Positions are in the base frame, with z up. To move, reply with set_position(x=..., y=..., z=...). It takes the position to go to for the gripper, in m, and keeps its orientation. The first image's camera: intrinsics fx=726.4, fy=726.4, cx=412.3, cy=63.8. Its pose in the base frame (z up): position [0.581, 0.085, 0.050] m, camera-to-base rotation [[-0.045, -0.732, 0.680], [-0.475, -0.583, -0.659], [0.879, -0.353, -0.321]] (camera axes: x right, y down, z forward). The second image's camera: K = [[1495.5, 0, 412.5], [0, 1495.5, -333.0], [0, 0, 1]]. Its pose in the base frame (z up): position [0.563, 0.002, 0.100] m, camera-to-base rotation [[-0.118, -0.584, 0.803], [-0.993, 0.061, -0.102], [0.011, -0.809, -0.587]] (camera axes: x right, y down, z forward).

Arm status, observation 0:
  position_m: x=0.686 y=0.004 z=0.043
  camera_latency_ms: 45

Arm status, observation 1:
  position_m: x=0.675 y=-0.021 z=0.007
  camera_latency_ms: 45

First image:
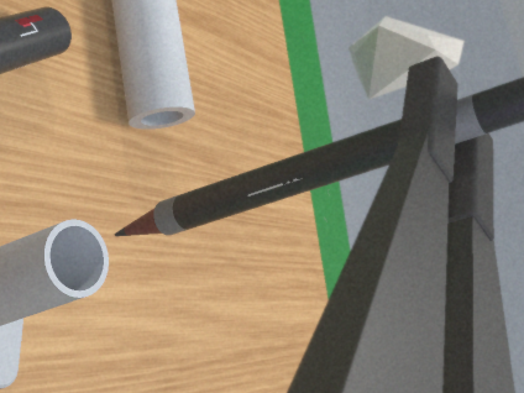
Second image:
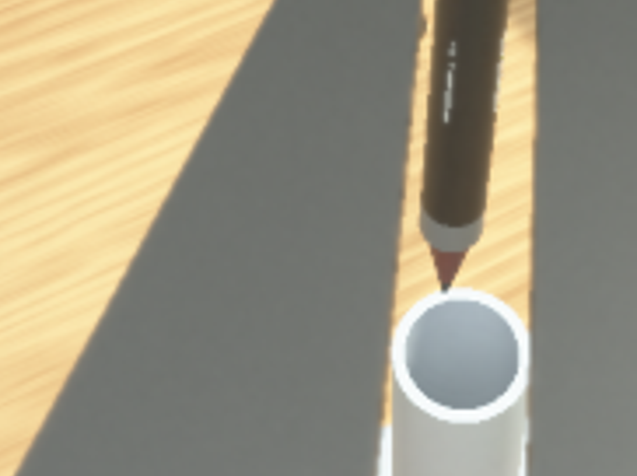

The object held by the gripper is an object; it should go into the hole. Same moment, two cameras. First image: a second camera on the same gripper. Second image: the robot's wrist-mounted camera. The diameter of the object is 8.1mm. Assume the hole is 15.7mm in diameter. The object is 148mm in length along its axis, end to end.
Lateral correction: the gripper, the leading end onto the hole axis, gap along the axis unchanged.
set_position(x=0.675, y=-0.024, z=0.007)
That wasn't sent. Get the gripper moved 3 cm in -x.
set_position(x=0.645, y=-0.021, z=0.007)
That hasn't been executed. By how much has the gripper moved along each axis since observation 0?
x=-0.011 y=-0.025 z=-0.036
